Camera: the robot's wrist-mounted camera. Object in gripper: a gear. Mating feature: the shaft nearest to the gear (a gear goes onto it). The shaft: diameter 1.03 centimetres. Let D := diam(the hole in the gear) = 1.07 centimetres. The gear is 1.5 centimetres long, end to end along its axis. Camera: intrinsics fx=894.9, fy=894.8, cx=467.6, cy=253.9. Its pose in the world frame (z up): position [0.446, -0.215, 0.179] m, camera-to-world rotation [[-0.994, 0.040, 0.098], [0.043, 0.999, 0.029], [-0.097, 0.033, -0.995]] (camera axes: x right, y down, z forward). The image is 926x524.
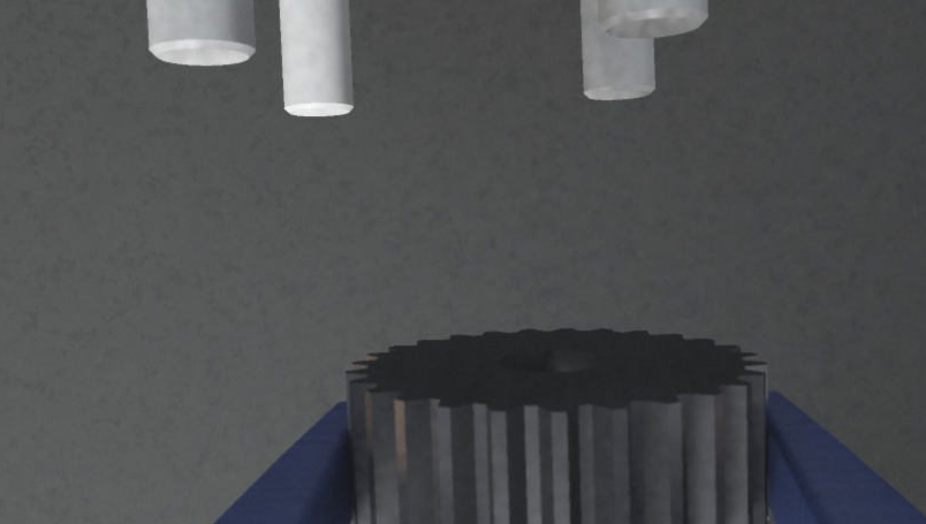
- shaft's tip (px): (652, 28)
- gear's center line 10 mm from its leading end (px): (554, 461)
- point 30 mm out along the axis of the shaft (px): (664, 339)
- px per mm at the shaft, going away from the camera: 2.3
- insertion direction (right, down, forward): [-0.04, -1.00, -0.03]
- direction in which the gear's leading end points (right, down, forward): [-0.03, -1.00, -0.07]
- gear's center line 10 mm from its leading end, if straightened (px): (555, 462)
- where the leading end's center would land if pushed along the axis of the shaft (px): (538, 33)
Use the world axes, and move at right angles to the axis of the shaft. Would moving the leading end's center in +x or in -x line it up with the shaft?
-x
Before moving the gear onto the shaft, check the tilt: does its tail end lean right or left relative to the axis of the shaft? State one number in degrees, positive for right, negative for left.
-1
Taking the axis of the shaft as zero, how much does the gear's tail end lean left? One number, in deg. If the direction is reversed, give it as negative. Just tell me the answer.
1
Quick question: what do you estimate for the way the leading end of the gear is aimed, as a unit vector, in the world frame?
[-0.01, -1.00, 0.04]
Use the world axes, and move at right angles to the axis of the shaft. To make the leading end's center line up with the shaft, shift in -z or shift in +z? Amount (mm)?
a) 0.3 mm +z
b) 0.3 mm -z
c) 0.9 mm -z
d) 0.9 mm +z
c
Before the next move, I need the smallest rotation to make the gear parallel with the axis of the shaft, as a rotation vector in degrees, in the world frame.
[3, 0, 1]
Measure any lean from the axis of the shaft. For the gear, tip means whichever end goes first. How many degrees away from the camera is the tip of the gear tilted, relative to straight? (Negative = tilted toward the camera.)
-2°
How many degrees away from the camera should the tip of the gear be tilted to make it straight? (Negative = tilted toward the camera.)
2°
